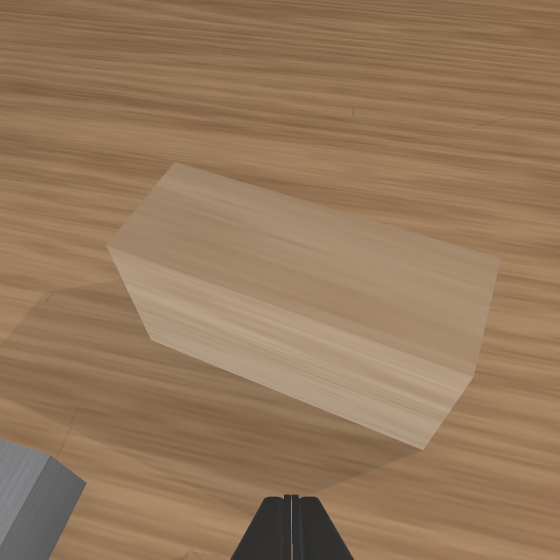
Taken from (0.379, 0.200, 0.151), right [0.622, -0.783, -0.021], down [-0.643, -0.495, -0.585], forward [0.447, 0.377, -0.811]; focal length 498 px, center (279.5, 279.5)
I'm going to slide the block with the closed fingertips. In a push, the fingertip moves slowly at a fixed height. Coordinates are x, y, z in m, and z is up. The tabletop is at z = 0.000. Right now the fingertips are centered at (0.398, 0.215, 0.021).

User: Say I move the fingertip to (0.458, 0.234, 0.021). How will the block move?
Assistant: It slides, and turns counterclockwise by about 30° (seen from above).

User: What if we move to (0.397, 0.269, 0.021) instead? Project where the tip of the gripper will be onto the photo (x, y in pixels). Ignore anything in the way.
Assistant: (135, 387)

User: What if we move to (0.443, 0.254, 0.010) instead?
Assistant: (282, 323)

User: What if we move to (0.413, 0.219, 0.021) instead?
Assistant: (314, 454)
